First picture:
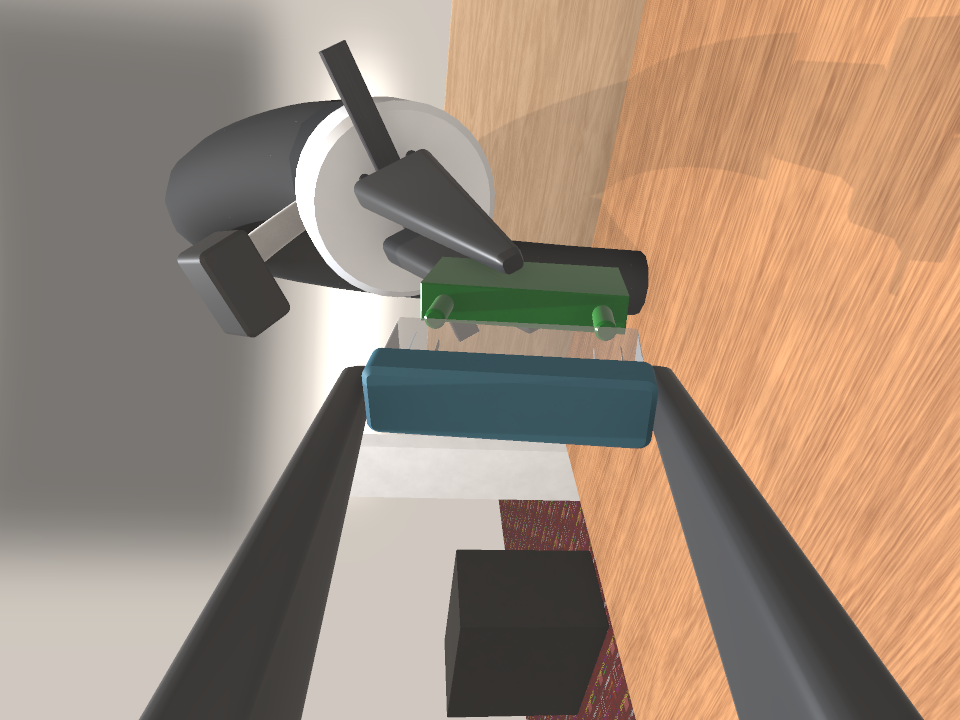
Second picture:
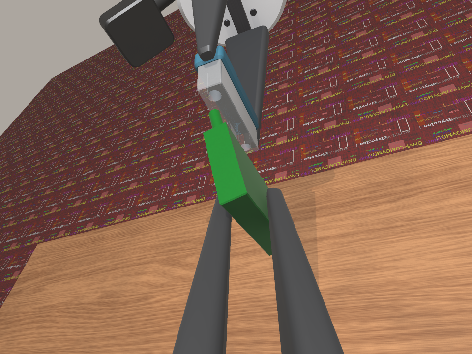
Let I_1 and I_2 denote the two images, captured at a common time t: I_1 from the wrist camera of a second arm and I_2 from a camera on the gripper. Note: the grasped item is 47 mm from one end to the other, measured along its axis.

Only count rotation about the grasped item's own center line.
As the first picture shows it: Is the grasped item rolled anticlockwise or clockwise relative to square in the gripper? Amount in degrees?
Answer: Clockwise, 23°
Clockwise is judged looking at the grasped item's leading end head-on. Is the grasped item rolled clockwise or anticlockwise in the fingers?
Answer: Clockwise
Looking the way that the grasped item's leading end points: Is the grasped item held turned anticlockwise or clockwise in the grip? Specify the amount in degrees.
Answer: Anticlockwise, 23°
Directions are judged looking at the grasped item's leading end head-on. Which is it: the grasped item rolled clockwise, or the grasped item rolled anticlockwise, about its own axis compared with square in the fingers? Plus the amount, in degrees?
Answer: Clockwise, 23°
